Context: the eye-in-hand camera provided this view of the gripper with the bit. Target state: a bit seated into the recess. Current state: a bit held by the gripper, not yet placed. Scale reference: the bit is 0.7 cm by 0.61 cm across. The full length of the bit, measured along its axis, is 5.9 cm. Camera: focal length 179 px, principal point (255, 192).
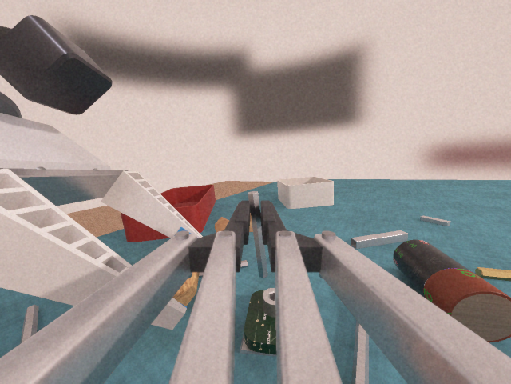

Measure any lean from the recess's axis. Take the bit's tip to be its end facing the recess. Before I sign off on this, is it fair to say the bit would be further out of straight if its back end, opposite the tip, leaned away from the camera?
No

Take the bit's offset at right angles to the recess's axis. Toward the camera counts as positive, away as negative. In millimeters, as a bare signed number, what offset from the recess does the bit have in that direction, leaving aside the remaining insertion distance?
-2.1

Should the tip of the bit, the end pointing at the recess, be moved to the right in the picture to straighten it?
No

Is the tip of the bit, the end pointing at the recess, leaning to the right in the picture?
Yes

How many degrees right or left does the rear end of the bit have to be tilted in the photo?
6.7° right.

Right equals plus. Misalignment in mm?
-7.4 mm

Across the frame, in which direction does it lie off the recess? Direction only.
left
